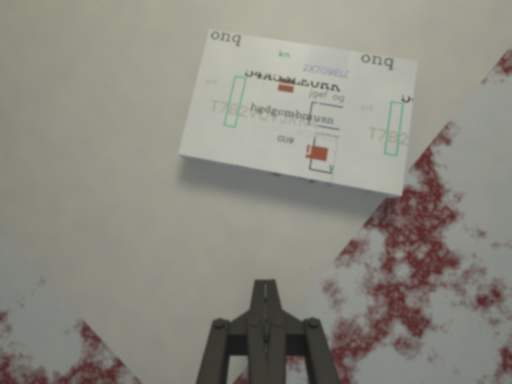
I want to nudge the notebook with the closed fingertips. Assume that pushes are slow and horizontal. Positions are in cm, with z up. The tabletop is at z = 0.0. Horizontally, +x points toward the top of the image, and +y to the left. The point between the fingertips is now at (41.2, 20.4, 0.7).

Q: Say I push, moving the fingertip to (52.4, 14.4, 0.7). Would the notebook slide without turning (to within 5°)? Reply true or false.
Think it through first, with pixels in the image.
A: The push goes from (265, 288) to (359, 104).
In the image, it goes mostly up.
The center of mass is at (297, 111).
The push's line passes right of the center of mass.
Pushing up, right of the center of mass, turns it counterclockwise.
Answer: false

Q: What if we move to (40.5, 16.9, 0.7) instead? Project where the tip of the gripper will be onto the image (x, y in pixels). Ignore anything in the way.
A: (325, 300)

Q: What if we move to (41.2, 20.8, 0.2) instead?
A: (257, 285)

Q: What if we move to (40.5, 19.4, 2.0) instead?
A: (283, 309)

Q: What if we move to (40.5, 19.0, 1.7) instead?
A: (290, 306)
